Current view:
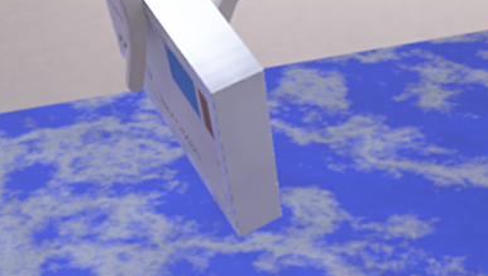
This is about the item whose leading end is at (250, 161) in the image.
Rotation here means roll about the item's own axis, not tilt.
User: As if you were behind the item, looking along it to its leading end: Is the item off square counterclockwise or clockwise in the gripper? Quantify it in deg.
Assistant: Clockwise, 15°
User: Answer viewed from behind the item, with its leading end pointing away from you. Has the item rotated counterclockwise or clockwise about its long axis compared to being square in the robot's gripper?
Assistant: Clockwise
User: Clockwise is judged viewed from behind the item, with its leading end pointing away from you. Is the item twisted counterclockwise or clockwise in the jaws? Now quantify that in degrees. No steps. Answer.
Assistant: Clockwise, 15°
